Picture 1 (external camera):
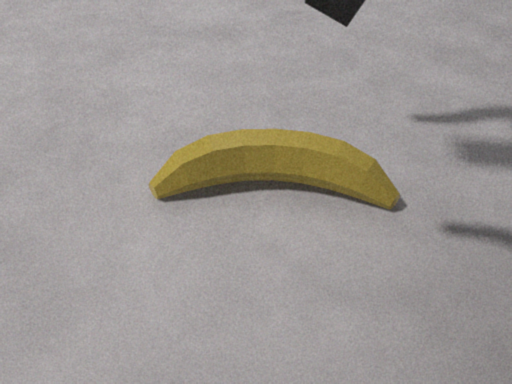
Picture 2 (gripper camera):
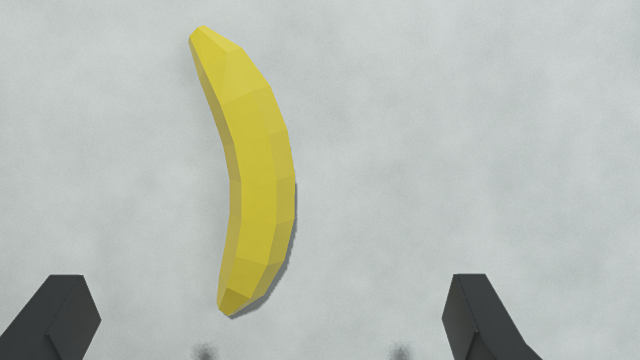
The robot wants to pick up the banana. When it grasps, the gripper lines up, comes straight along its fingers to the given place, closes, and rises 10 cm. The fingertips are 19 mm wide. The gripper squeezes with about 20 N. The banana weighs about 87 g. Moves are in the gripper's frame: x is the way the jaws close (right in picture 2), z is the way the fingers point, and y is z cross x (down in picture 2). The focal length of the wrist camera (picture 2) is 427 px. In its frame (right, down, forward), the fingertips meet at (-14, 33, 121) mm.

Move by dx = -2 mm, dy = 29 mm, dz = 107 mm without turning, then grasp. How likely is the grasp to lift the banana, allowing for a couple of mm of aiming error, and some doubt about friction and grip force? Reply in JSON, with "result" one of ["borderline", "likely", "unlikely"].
{"result": "likely"}
